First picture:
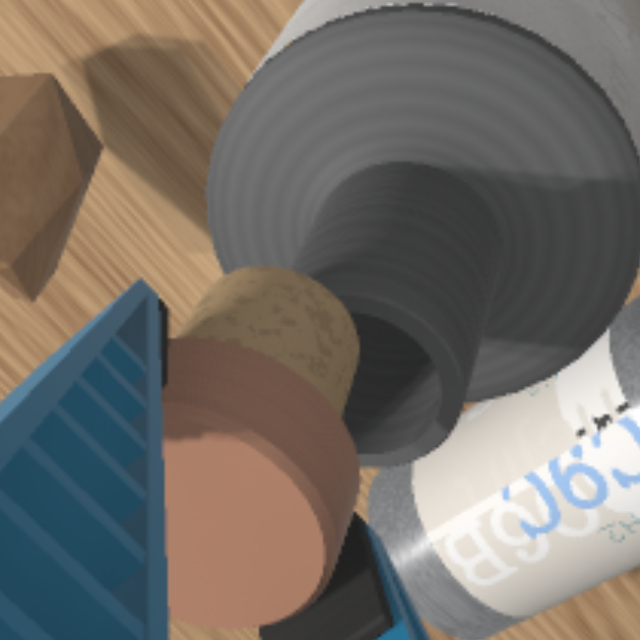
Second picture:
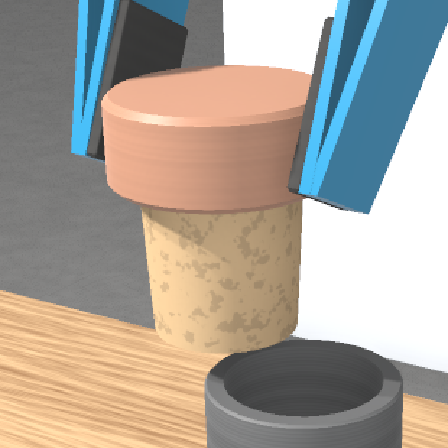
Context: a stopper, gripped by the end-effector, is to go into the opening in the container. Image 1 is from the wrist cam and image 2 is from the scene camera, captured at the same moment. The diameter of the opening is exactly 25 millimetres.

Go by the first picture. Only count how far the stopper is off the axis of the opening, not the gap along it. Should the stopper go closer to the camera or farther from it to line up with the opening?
Farther
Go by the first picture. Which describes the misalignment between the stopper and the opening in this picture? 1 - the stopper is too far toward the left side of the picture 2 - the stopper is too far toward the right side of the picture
1
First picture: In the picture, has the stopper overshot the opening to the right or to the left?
It has overshot to the left.
